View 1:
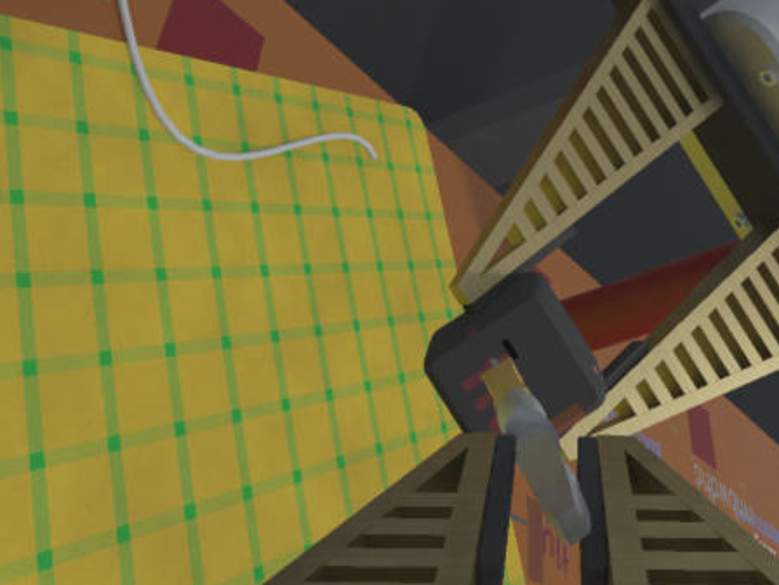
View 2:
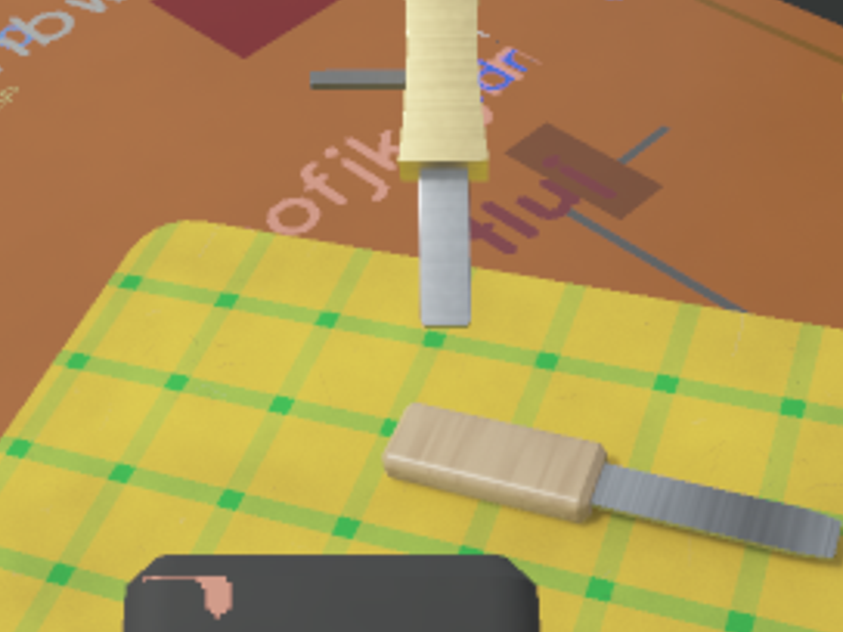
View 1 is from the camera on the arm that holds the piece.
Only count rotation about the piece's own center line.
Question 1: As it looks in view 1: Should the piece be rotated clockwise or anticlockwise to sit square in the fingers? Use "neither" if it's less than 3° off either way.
Clockwise
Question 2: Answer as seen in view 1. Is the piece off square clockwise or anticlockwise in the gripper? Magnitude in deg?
30.3° anticlockwise
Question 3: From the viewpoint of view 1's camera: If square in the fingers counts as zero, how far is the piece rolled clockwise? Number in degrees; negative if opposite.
-30.3
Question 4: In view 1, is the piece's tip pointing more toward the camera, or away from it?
Away
